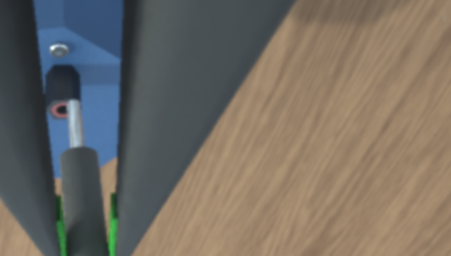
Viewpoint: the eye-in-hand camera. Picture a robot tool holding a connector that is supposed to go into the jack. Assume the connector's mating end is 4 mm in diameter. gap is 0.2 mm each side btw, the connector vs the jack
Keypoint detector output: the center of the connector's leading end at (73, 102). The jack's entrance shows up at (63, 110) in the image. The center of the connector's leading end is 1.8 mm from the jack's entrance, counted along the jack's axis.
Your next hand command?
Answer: Tilt the connector's tail end 3 deg left, pivoting on its leading end. Shift the connector 3.0 mm left and 5.6 mm to the far side. Then slide it straight in.
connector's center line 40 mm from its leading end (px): (85, 230)
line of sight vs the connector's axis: 53 deg
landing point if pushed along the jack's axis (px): (73, 97)
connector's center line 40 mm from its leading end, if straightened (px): (77, 230)
